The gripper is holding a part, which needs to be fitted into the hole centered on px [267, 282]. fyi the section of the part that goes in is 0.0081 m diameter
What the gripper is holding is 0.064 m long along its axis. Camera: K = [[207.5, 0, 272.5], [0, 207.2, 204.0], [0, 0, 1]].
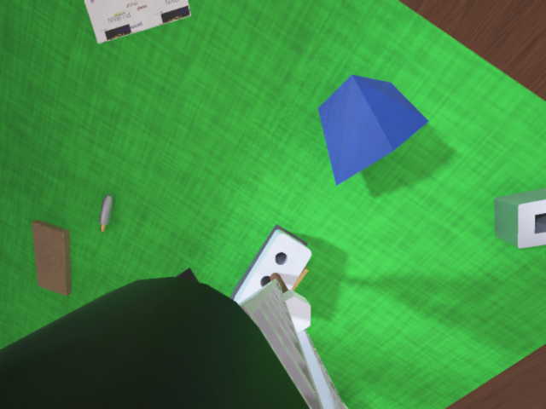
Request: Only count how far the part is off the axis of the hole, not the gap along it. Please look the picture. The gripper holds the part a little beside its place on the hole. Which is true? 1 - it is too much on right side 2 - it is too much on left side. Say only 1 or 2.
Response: 1
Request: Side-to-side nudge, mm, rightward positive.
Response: -6.7 mm
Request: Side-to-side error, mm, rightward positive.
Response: 6.7 mm
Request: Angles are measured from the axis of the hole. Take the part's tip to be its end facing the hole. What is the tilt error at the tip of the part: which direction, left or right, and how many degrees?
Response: Left, 5°
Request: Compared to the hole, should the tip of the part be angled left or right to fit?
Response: Right.
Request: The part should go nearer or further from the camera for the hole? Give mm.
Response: Further, 3.2 mm.
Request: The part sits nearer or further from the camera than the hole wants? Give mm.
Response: Nearer, 3.2 mm.
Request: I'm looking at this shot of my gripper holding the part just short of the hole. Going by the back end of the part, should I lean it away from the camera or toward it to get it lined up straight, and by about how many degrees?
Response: Away from the camera, 2°
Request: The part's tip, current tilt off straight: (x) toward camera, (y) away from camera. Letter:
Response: y
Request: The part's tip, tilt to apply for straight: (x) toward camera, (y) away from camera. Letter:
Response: x
